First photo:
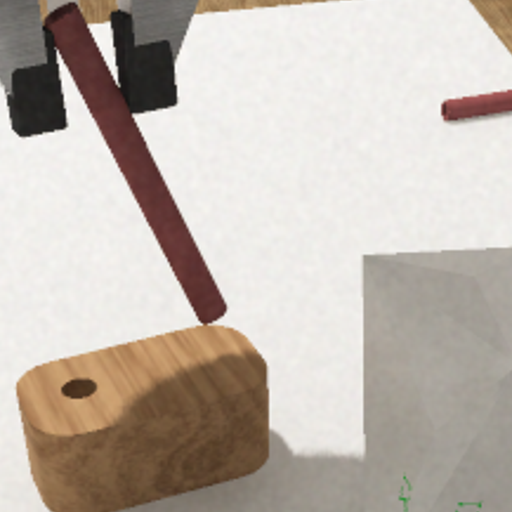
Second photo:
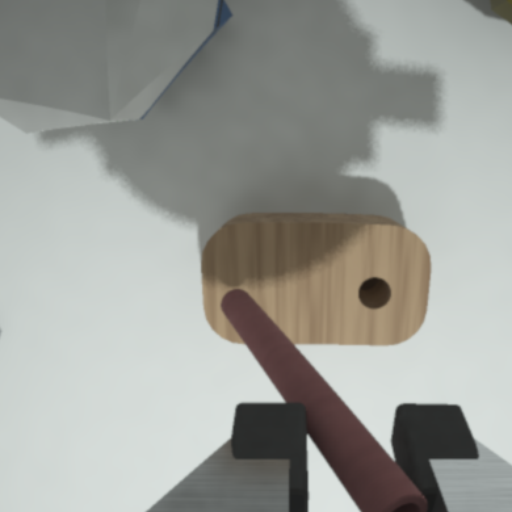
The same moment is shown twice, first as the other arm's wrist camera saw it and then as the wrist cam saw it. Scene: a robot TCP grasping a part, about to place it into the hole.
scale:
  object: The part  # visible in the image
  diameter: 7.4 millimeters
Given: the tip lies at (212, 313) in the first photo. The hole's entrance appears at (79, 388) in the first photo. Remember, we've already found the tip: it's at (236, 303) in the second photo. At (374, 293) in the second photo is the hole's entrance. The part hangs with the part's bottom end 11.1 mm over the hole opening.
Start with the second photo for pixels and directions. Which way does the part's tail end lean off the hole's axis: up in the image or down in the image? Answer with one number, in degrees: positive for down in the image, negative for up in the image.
+5
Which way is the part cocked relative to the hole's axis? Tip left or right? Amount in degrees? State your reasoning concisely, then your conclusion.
Tip at (236, 303)
50 mm back along its center line: (322, 413)
If it were straight, that would be at (201, 399)
The difference has a component of 119.0 px right
At about 6.75 px/mm, that's 119.0 / 6.75 = 17.6 mm
Its tail end leans asin(17.6 / 50) = 21° that way, so its tip points left
Answer: 21 degrees left
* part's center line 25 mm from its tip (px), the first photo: (167, 224)
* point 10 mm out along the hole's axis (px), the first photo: (74, 351)
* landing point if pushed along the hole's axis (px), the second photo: (240, 291)
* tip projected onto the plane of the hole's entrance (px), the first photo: (214, 354)
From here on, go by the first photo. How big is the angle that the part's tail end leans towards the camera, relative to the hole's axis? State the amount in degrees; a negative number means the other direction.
+1
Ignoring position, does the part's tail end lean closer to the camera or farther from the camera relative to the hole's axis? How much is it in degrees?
1 degree closer
